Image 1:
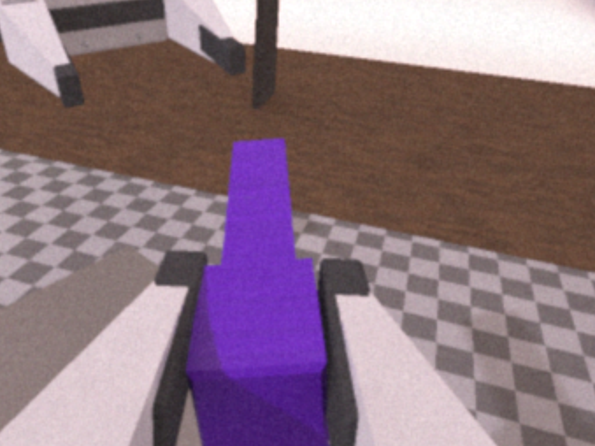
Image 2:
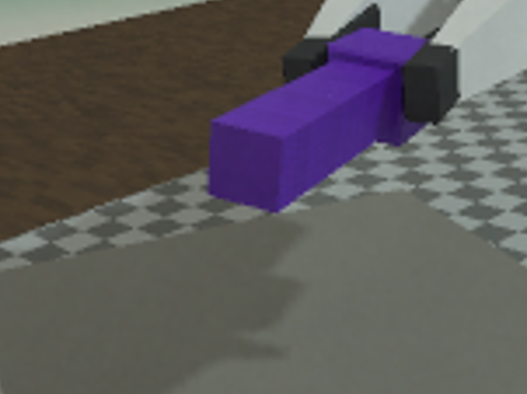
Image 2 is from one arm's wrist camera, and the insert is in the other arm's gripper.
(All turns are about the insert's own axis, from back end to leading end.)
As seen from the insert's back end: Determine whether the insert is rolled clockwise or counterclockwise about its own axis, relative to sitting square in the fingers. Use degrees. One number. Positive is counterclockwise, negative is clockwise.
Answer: 7
